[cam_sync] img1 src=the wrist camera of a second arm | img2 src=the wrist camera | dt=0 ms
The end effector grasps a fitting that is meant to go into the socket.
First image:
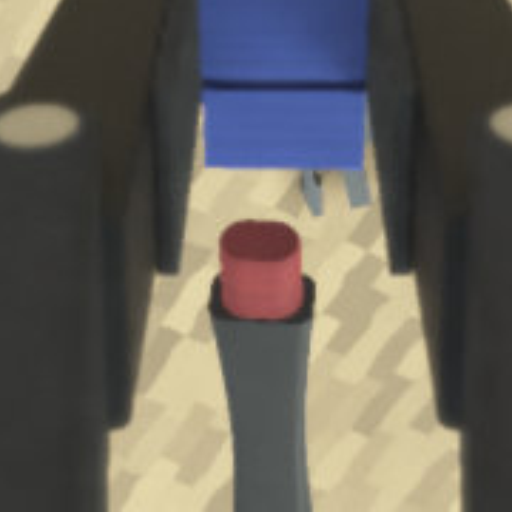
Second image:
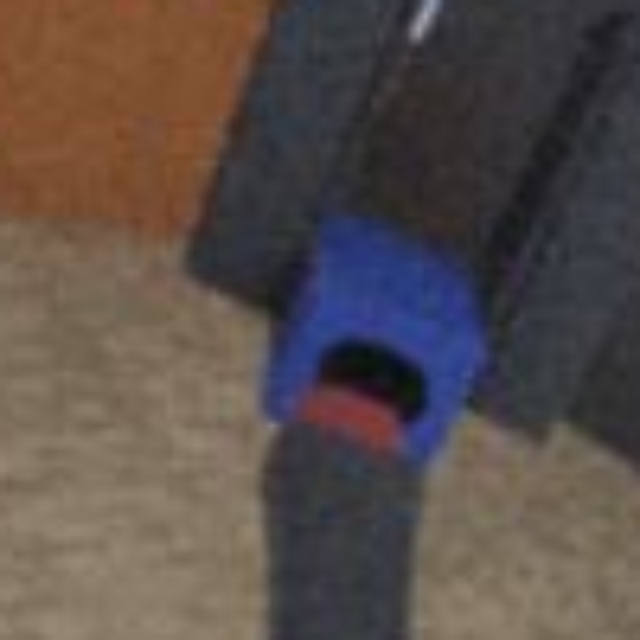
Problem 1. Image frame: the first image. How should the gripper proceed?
Swing the fitting's back end 3.6 degrees to the near side, pivoting on its tip. Turn it 3.4 degrees clockwise, as seen from its back end. Shift the fitting 2.5 mm right. Then guide it straight in.
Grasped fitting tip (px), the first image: [259, 240]
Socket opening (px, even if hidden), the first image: [285, 130]
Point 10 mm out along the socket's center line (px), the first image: [285, 214]
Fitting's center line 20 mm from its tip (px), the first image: [266, 378]
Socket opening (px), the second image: [371, 387]
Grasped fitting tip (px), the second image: [344, 428]
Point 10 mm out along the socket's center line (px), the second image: [373, 436]
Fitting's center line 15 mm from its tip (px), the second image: [341, 532]
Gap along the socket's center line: 12.6 mm
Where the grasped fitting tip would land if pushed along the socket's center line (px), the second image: [344, 366]
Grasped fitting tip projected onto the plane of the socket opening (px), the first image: [257, 134]

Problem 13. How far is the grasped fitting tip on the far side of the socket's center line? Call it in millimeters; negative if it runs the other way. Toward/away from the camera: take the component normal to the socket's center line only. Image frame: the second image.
-1.6
